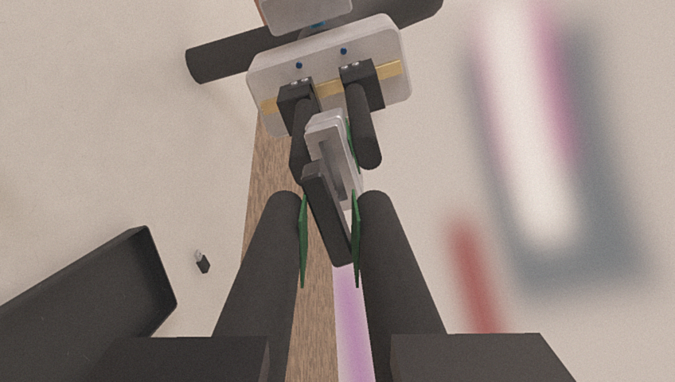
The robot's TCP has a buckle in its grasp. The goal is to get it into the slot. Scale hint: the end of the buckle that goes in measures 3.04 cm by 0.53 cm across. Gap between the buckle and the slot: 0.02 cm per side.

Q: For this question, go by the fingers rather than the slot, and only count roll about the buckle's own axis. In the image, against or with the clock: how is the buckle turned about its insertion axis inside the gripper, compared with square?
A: against the clock
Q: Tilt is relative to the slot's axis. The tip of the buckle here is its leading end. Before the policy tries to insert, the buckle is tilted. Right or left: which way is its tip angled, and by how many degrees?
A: Left, 3.2 degrees
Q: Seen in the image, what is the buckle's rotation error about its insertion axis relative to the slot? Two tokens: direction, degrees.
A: anticlockwise 2.3
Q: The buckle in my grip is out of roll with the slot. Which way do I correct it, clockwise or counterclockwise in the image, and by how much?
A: Clockwise, by 2.3°.
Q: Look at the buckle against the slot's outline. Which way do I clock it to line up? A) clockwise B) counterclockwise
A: A
